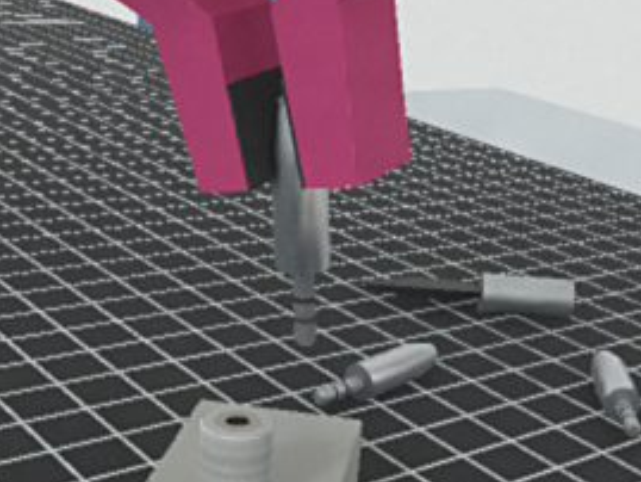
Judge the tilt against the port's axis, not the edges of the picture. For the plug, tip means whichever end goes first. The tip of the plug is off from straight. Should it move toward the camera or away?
toward
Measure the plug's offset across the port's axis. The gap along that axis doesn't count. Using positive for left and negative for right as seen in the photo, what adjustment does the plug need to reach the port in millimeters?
+10.3 mm
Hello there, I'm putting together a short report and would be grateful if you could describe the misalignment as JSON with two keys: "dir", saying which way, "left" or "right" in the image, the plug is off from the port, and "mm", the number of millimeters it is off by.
{"dir": "right", "mm": 10.3}
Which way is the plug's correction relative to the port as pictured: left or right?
Left
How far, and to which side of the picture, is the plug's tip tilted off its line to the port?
5.4° to the right
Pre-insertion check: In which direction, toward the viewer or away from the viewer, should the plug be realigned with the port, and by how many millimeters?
Toward the viewer, 7.0 mm
